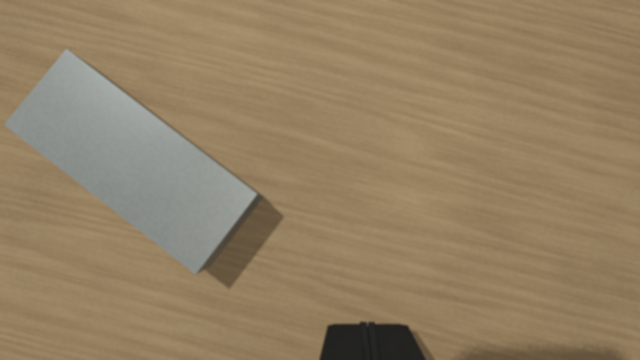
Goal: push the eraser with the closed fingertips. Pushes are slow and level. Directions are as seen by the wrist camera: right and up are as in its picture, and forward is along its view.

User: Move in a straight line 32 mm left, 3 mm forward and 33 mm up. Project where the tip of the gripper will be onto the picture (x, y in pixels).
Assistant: (224, 184)

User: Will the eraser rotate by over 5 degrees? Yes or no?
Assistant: Yes

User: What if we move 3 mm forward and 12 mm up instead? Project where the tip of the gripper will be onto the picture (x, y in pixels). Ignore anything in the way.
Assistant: (364, 279)
